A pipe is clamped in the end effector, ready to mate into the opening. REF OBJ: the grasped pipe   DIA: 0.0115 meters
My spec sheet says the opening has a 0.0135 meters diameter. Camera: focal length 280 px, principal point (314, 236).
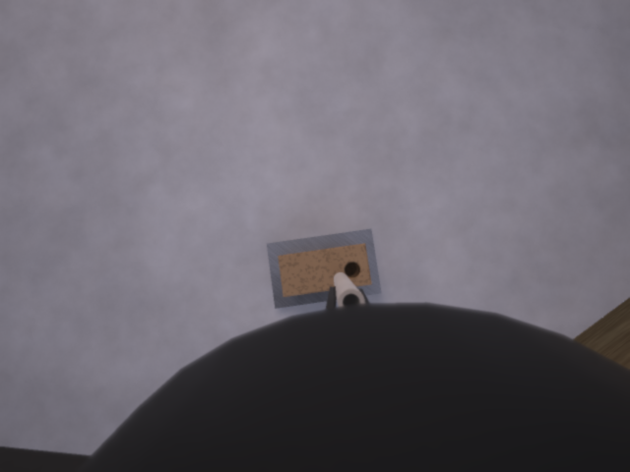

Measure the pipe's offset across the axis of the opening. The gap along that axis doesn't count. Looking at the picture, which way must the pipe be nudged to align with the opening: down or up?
Up
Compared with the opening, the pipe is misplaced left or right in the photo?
Left
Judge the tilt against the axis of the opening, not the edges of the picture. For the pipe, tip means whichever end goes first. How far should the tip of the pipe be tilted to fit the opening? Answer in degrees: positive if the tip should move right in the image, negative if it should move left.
-3°
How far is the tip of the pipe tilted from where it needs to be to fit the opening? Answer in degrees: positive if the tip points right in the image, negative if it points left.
+3°
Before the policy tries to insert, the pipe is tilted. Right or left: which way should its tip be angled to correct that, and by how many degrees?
Left, 3 degrees
